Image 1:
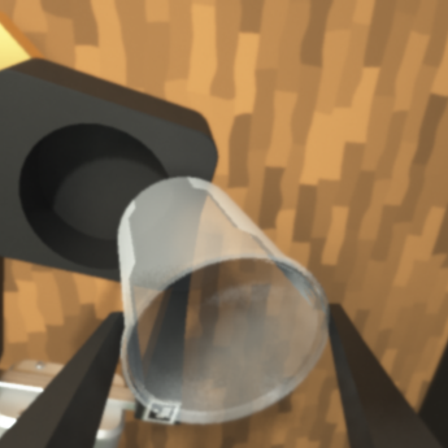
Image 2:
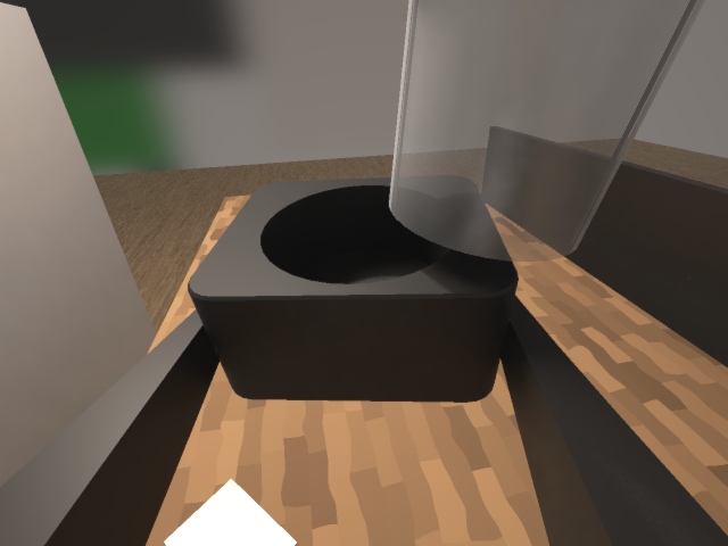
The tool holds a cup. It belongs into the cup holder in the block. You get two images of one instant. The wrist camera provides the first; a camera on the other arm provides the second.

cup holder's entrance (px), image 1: [99, 204]
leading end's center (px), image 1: [182, 239]
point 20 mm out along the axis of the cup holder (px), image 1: [90, 229]
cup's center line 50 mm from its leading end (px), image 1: [218, 322]
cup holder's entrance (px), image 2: [359, 224]
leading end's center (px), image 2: [480, 213]
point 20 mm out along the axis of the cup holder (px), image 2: [352, 146]
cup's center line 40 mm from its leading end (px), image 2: [538, 9]
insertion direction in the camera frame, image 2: [0.07, 0.81, 0.59]
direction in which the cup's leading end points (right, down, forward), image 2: [-0.09, 0.83, 0.54]
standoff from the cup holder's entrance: 3.8 mm
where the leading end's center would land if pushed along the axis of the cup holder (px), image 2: [478, 227]
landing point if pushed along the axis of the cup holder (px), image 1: [181, 234]

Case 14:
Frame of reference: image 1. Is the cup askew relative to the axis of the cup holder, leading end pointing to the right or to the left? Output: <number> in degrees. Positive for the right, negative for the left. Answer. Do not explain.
-9

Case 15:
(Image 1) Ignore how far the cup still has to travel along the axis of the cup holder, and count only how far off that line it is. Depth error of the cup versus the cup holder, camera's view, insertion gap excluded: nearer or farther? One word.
farther

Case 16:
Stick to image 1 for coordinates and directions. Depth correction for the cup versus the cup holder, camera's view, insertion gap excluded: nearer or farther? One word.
nearer

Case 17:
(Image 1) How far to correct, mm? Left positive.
29.3 mm

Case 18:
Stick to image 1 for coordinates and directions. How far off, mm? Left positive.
-29.3 mm

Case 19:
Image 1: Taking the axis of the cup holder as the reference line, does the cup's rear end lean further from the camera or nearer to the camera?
nearer

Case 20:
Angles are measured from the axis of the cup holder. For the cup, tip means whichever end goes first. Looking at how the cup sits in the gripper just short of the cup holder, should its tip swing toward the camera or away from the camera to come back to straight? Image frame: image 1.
Its tip should swing 3° toward the camera.
